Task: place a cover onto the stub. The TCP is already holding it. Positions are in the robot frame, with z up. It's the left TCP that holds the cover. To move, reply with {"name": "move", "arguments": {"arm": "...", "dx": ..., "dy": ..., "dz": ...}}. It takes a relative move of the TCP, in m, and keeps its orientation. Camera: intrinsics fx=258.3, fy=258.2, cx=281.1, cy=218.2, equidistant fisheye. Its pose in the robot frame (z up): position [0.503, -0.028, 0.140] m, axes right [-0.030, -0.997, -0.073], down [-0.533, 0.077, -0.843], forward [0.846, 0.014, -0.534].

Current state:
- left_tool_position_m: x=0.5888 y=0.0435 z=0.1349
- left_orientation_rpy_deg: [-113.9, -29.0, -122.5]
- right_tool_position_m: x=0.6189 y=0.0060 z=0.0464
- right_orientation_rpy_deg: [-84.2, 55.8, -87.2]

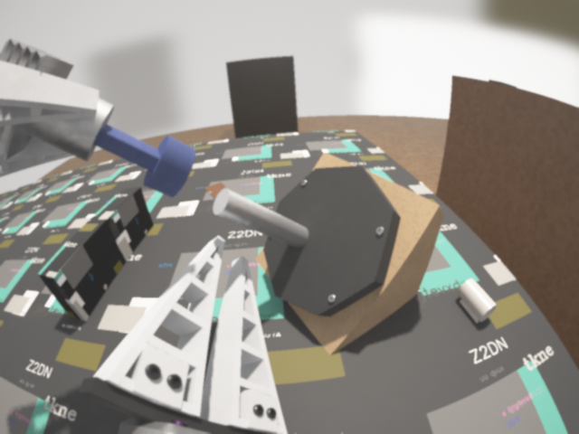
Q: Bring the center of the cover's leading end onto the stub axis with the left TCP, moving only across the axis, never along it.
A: {"name": "move", "arguments": {"arm": "left", "dx": 0.0046, "dy": 0.0069, "dz": -0.0045}}
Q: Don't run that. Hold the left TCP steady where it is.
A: {"name": "move", "arguments": {"arm": "left", "dx": 0.0000, "dy": 0.0000, "dz": 0.0000}}
